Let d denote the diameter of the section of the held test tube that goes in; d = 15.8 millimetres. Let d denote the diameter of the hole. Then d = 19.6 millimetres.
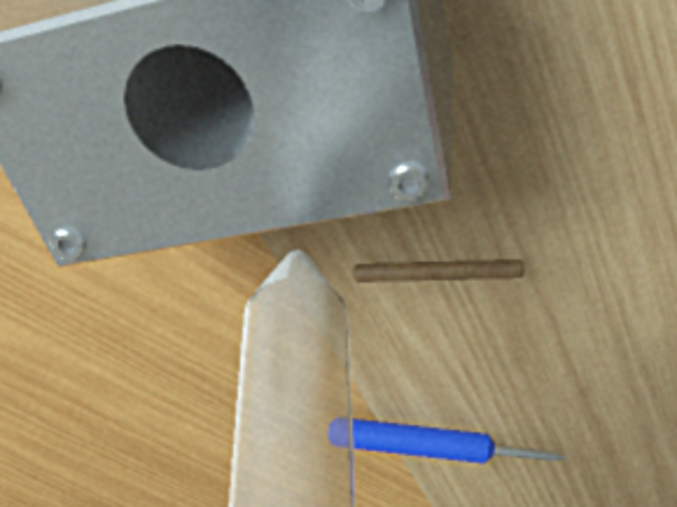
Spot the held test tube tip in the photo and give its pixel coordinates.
(297,260)

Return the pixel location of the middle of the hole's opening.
(189,111)

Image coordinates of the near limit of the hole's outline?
(202,48)

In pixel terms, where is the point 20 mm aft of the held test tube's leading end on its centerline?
(295,345)

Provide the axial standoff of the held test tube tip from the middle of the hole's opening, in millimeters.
4.8

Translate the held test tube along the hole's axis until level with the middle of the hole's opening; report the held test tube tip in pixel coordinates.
(301,242)

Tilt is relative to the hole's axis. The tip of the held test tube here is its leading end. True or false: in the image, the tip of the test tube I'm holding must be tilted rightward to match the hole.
True

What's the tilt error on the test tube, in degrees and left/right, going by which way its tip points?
6° left

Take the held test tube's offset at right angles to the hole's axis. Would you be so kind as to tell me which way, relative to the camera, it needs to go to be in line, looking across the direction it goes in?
Toward the camera

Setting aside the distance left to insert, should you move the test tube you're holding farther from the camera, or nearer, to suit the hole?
Nearer
